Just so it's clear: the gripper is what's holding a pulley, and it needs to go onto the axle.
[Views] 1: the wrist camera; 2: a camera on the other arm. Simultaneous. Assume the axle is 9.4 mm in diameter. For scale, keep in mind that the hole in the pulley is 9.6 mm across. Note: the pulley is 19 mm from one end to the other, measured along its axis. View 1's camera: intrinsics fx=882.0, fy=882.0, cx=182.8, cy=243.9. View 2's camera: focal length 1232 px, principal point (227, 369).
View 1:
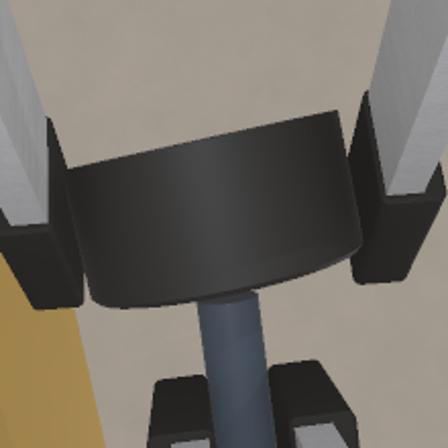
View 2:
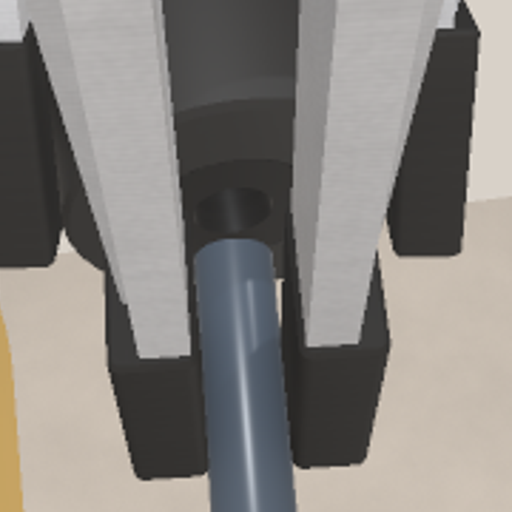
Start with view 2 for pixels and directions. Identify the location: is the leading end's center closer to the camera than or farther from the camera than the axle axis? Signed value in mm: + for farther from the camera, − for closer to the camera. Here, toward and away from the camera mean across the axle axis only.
-3.4

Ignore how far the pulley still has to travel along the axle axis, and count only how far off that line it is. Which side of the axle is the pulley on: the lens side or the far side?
the lens side
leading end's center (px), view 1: (226, 271)
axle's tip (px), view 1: (227, 297)
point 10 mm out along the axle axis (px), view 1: (218, 232)
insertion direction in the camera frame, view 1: [0.13, 0.98, 0.12]
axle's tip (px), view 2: (233, 258)
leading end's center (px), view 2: (233, 210)
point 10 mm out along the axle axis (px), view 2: (227, 187)
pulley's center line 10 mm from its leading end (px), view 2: (220, 141)
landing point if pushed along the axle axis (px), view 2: (235, 244)
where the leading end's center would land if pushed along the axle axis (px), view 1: (230, 301)

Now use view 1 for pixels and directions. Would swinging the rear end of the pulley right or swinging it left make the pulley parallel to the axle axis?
right
